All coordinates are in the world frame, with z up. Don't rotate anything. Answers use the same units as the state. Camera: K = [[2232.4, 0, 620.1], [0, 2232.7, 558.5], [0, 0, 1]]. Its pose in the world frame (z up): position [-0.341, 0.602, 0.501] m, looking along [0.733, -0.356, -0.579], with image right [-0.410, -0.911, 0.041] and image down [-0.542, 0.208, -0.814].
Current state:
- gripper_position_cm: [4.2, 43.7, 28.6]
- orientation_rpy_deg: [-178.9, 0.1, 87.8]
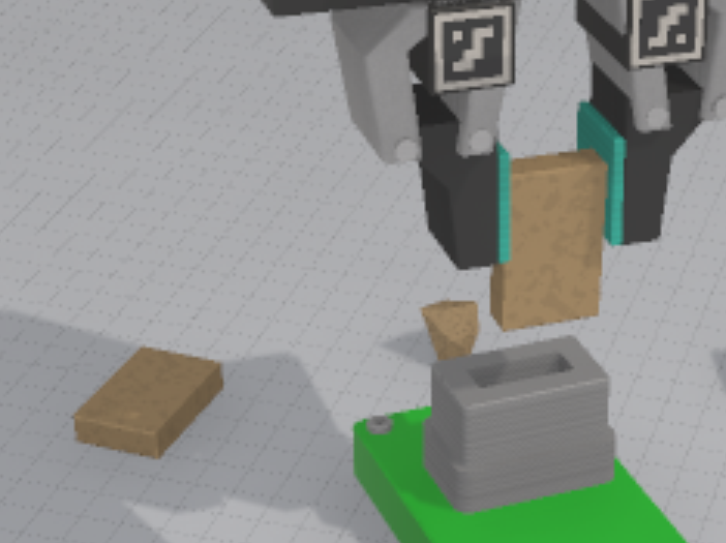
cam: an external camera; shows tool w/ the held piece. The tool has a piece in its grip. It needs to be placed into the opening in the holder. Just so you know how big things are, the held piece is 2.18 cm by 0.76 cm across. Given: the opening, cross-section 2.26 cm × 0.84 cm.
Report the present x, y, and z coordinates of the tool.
[4.2, 43.7, 28.6]
